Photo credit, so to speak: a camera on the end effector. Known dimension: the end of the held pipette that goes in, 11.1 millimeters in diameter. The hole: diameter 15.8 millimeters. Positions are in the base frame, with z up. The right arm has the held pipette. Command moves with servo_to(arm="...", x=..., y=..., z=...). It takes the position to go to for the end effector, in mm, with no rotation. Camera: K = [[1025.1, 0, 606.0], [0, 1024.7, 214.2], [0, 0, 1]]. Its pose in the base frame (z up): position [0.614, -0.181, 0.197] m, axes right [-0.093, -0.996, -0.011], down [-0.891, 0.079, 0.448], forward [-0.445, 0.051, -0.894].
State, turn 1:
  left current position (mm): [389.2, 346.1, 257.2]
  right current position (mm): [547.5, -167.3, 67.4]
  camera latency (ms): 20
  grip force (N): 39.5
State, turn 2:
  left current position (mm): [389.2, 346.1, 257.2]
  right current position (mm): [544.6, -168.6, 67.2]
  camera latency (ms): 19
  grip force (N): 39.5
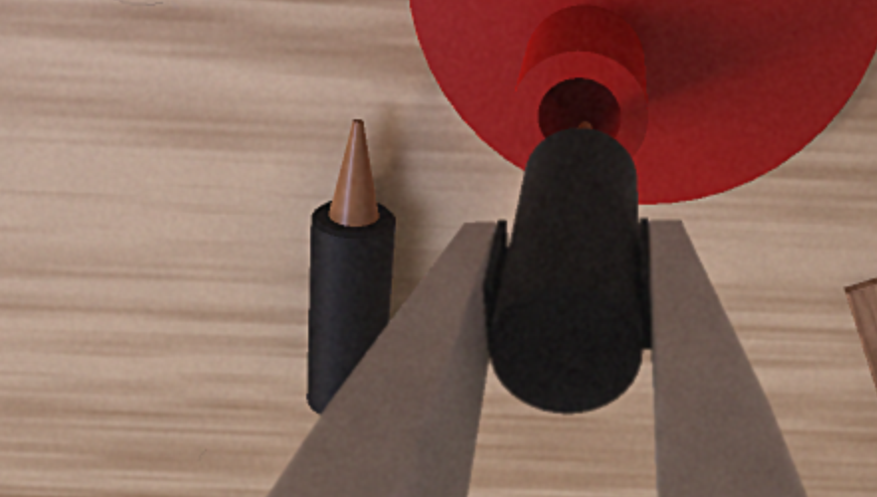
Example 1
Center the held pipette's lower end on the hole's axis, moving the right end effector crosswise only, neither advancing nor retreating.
servo_to(arm="right", x=545.8, y=-167.6, z=67.2)

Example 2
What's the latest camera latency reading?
19 ms
